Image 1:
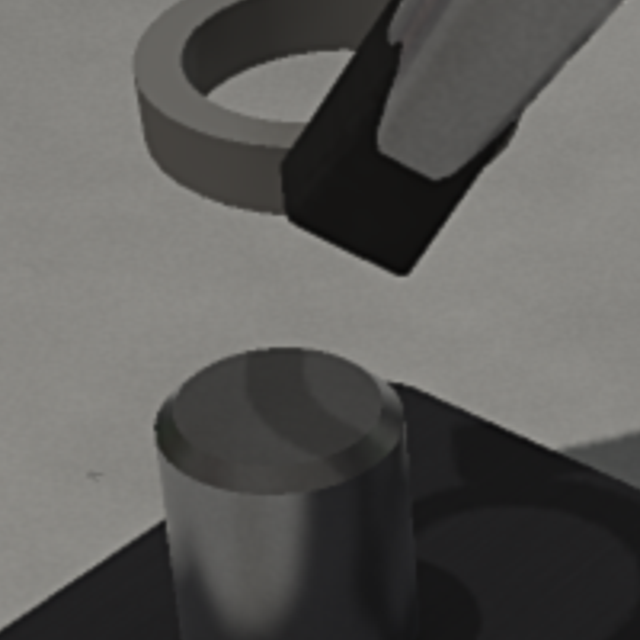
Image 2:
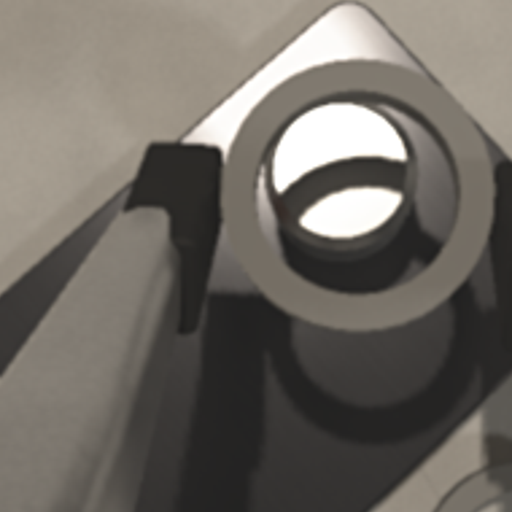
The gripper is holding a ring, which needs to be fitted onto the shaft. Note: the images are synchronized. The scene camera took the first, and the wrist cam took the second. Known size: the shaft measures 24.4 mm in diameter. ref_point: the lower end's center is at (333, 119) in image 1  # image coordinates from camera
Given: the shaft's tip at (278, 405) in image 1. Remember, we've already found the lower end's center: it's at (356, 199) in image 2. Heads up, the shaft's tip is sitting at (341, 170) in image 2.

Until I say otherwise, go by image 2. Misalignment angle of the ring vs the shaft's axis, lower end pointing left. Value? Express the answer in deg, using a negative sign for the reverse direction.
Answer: +0.7

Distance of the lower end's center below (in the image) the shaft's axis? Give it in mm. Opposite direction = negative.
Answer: +7.9

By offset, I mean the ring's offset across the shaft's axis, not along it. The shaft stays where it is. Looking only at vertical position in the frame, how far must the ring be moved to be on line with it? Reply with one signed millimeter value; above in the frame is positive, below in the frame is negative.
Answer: +7.9 mm

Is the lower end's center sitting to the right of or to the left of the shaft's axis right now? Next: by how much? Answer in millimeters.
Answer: 1.9 mm right

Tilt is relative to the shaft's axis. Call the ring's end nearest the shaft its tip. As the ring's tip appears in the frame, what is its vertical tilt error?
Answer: Tip tilted down

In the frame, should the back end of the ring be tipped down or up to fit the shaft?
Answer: down
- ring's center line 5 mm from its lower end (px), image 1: (328, 72)
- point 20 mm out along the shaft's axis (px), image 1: (259, 229)
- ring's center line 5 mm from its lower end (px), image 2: (357, 193)
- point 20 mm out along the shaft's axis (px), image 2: (341, 151)
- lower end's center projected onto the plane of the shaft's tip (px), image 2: (353, 221)
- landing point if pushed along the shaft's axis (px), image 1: (356, 386)
